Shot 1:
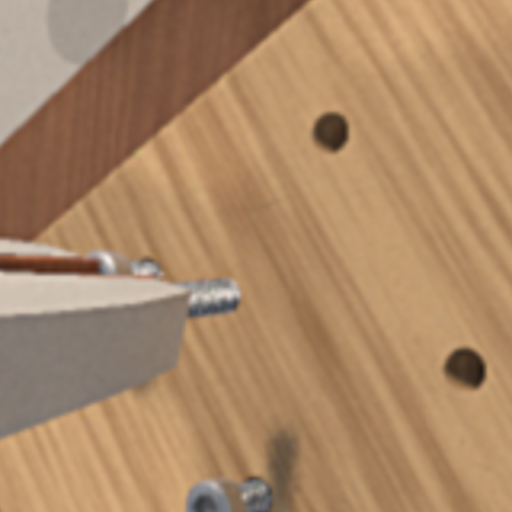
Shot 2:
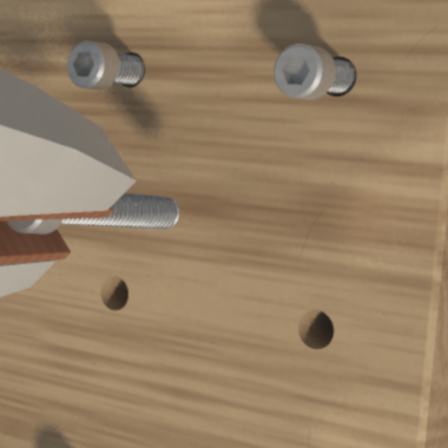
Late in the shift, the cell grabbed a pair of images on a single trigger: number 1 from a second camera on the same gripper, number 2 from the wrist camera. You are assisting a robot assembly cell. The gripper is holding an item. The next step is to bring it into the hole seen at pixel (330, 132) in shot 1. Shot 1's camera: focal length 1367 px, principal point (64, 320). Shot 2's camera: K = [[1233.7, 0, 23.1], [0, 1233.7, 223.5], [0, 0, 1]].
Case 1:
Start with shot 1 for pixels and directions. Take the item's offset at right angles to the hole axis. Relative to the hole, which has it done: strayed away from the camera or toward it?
away

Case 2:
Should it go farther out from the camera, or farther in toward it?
Farther in toward the camera, 2.6 mm.

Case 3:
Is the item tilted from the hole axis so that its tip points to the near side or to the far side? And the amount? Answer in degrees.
2° to the near side

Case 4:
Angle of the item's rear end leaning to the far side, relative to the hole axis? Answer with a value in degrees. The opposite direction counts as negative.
2
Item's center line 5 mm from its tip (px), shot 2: (141, 211)
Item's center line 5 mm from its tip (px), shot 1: (198, 299)
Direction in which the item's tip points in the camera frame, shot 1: [0.68, -0.08, 0.73]
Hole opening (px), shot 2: (315, 329)
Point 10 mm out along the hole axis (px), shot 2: (274, 337)
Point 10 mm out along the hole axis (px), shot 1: (283, 125)
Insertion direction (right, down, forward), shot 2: [0.66, -0.03, 0.75]
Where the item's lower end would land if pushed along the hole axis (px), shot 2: (230, 211)

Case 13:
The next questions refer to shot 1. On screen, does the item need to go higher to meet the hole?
Yes
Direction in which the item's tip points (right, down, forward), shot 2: [0.67, 0.03, 0.74]

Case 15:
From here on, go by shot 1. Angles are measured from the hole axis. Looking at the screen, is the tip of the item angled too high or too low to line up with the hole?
Too high
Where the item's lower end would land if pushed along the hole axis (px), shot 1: (297, 294)
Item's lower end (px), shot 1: (226, 296)
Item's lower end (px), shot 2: (166, 213)
